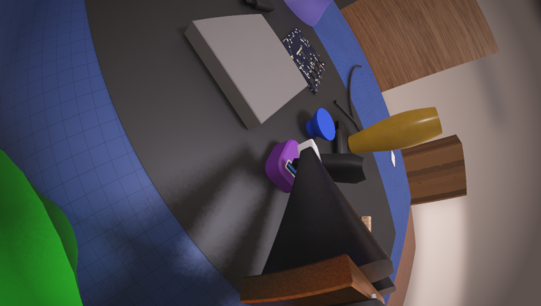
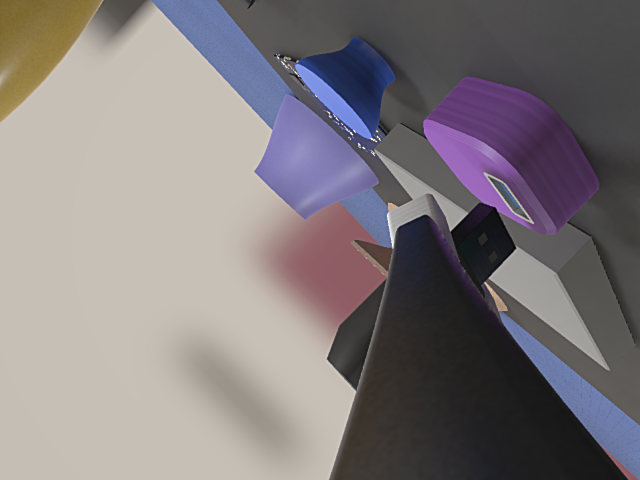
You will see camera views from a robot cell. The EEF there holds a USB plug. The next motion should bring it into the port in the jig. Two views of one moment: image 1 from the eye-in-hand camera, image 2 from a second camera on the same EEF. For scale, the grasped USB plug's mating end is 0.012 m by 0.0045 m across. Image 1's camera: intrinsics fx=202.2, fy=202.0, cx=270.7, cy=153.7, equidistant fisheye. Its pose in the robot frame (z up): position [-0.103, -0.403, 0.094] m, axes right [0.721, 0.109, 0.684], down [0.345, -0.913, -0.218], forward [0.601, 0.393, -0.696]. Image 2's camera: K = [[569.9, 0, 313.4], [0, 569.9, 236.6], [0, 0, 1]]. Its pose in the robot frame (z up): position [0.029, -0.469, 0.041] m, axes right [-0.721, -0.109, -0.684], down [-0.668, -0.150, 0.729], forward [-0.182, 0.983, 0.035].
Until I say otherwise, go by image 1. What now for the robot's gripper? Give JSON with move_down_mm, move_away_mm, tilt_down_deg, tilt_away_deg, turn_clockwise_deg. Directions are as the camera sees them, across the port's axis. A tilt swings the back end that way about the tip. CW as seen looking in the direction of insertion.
{"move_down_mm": 1.1, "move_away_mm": 2.1, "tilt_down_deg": -12, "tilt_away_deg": 0, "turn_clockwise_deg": 1}
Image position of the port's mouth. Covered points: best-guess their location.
(293, 170)
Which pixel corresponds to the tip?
(297, 167)
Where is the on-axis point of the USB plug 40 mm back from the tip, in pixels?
(360, 168)
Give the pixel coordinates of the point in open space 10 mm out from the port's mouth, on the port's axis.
(305, 167)
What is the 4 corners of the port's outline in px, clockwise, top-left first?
(288, 160), (299, 173), (297, 179), (286, 166)
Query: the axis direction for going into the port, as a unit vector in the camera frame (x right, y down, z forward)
[-0.68, 0.22, 0.70]
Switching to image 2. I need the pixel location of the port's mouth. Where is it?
(509, 198)
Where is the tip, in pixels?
(498, 225)
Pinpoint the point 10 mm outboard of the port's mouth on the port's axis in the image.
(473, 235)
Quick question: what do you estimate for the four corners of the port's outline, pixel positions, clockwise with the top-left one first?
(487, 175), (503, 183), (530, 220), (514, 212)
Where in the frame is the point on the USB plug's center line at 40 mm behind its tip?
(357, 370)
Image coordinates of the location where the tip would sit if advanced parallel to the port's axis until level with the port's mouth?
(516, 206)
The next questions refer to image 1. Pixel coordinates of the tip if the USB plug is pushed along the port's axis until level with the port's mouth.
(290, 168)
